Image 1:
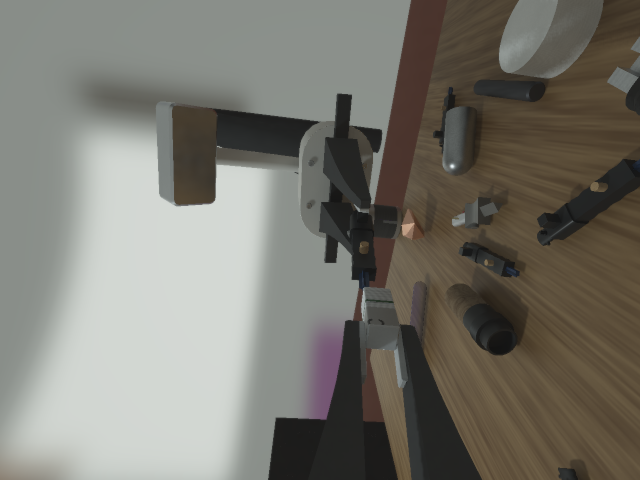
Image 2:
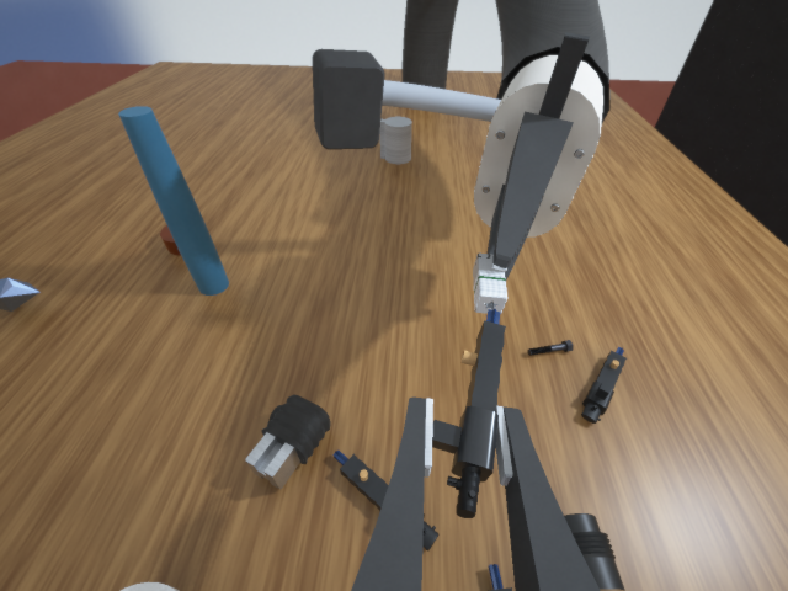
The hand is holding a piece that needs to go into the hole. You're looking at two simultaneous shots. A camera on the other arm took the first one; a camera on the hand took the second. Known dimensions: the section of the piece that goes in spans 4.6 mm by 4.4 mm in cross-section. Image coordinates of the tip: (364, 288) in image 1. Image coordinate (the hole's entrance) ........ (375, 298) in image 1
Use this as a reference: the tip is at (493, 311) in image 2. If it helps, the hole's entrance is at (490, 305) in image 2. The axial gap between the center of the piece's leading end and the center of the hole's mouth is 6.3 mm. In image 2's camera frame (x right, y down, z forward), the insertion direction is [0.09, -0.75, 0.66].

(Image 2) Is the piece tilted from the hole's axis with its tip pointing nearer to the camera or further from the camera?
Further
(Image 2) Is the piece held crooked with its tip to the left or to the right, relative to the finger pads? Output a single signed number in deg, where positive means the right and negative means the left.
10
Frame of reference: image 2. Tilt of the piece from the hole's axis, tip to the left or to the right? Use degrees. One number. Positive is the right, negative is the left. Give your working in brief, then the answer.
Tip at (493, 311)
50 mm back along its center line: (475, 443)
If it were straight, that would be at (505, 449)
The difference has a component of 30.0 px to the left
At about 3.59 px/mm, that's 30.0 / 3.59 = 8.4 mm
Its back end leans asin(8.4 / 50) = 10° that way, so its tip points to the right
Final answer: 10
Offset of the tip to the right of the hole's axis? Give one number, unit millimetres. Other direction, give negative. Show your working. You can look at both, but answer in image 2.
Tip at (493, 311), hole at (490, 305)
Gap along the axis ≈ 6.3 mm
Pushed straight in, it lands at (492, 298)
Its miss has a component of 2.4 px to the right
Scale that way ≈ 2.66 px/mm
Offset = 2.4 / 2.66 = 0.9 mm
Final answer: 0.9
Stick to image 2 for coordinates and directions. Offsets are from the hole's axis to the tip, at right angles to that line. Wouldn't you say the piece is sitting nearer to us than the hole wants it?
Yes
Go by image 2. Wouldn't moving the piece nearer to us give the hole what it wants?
No
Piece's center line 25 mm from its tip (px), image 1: (362, 254)
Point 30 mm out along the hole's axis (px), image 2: (496, 374)
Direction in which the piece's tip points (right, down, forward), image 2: [0.26, -0.72, 0.64]
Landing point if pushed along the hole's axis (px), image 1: (365, 296)
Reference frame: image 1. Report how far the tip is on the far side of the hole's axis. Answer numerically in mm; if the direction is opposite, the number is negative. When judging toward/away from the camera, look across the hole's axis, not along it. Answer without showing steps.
-1.2
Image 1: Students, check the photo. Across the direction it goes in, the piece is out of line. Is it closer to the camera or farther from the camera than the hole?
Closer
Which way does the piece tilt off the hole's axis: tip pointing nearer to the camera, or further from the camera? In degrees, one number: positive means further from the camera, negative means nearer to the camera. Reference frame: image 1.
10
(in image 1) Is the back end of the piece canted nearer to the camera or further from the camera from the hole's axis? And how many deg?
10 degrees nearer
